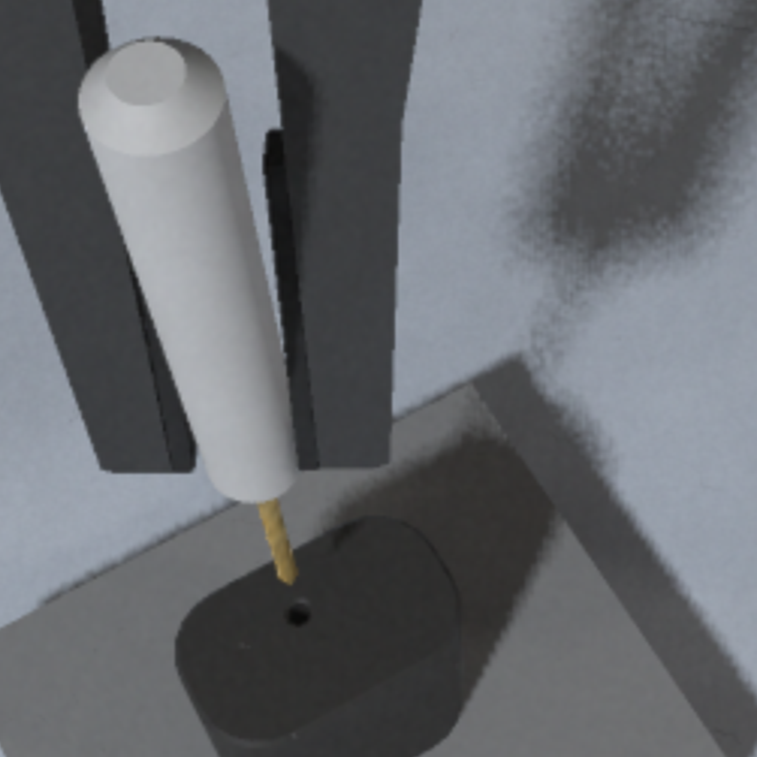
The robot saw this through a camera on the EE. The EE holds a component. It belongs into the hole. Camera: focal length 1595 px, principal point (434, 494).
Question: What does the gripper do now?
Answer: It's lined up and straight, so slide it straight in.
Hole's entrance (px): (298, 612)
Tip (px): (290, 583)
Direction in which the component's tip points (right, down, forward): [0.02, 0.41, 0.91]
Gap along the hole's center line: 8.4 mm
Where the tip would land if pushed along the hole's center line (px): (298, 612)
